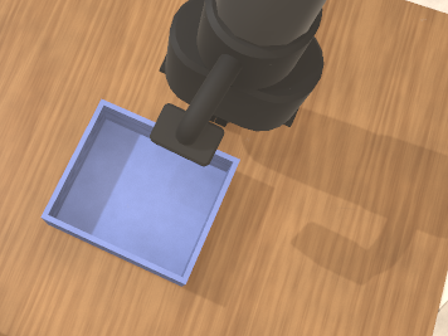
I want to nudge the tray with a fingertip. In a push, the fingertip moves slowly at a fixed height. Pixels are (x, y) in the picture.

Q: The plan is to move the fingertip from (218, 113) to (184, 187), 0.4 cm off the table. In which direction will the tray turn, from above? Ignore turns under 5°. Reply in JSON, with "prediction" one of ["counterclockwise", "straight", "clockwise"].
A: {"prediction": "clockwise"}

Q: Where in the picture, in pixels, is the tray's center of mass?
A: (141, 194)

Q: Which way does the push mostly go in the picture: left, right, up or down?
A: down
